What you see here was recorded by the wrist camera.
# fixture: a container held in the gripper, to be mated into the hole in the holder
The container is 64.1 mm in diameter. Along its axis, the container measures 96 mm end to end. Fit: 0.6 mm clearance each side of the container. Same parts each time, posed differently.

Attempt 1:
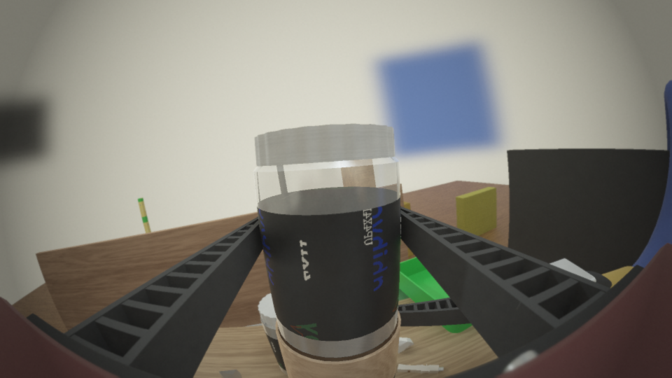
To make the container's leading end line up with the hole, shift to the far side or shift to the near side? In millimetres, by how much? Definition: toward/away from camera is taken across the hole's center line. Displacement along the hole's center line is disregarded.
0 mm
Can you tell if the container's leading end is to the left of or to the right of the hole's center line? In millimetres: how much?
0 mm
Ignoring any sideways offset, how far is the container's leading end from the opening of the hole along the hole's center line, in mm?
0 mm

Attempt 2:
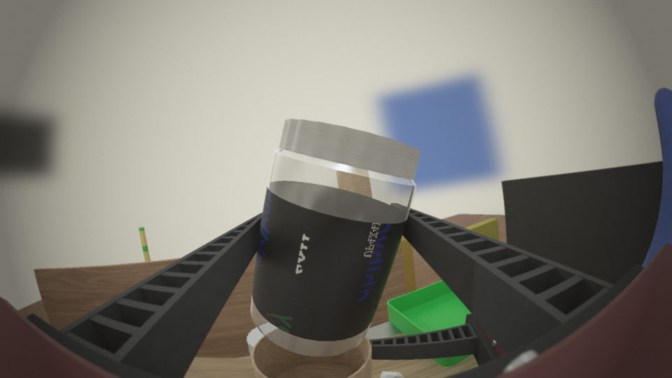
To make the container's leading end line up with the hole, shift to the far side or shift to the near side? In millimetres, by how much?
Near side, 3 mm
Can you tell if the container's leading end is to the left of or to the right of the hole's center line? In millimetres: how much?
Right, 2 mm
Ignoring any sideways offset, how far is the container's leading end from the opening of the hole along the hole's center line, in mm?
21 mm

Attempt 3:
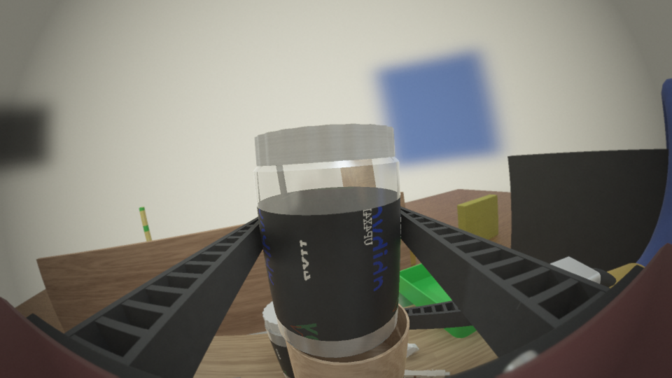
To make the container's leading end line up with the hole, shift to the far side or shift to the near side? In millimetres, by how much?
Near side, 1 mm
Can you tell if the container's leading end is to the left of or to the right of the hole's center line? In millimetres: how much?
Left, 4 mm
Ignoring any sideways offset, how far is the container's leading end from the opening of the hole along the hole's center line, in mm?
1 mm

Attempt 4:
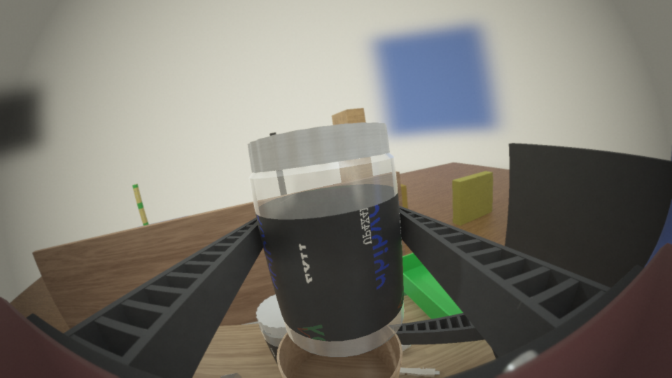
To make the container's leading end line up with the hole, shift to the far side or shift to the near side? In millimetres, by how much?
Near side, 12 mm
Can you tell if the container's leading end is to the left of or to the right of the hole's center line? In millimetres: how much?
Right, 4 mm
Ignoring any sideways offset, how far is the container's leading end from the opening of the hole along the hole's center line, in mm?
14 mm

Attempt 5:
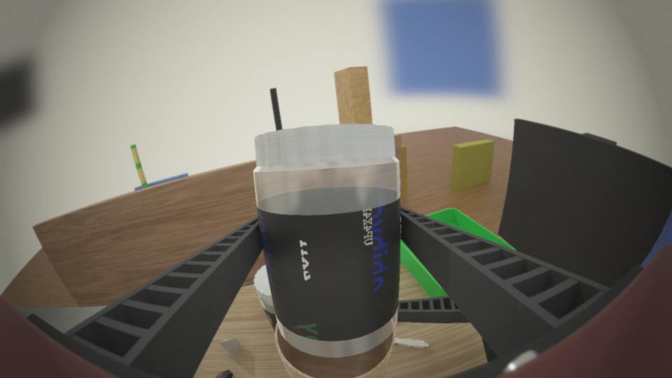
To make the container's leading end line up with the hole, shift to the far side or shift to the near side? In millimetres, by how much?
Near side, 2 mm
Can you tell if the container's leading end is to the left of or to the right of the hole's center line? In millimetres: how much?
Right, 2 mm
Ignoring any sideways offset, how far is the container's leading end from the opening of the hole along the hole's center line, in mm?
8 mm

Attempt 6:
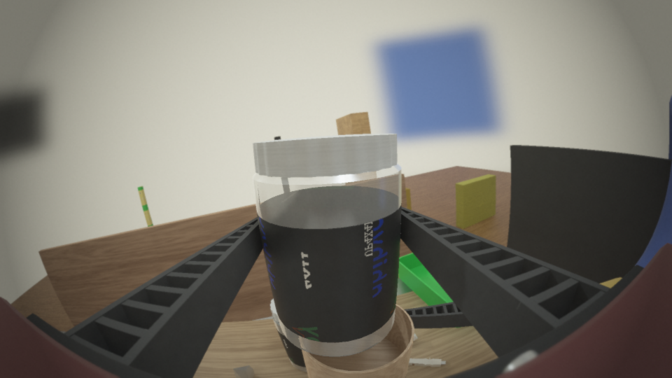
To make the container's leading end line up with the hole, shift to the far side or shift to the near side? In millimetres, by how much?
Far side, 1 mm
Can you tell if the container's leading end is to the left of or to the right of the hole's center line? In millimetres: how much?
Left, 11 mm
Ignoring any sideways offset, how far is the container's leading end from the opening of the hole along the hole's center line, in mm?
12 mm

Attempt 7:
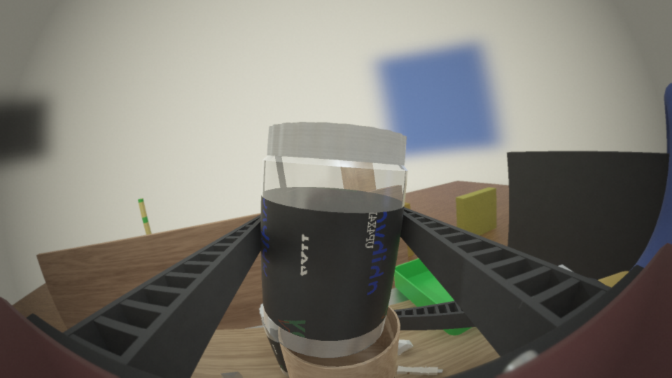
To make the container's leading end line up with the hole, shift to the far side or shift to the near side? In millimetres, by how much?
Far side, 1 mm
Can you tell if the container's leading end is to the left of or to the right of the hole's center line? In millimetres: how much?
Left, 7 mm
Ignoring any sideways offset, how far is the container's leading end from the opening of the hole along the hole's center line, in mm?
6 mm

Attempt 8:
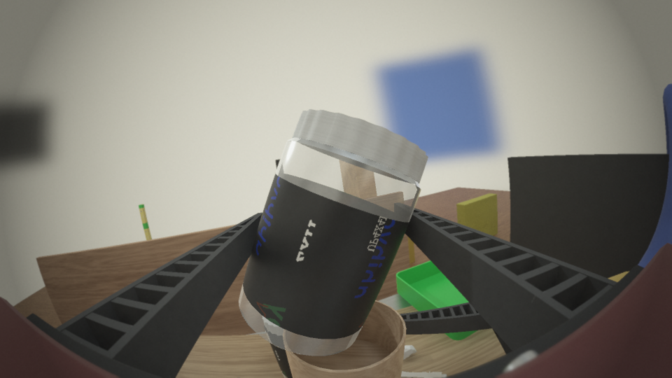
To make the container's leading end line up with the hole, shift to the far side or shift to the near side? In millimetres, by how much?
Far side, 1 mm
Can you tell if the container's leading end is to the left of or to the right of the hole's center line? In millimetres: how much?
Left, 24 mm
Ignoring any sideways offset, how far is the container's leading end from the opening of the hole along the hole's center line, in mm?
12 mm
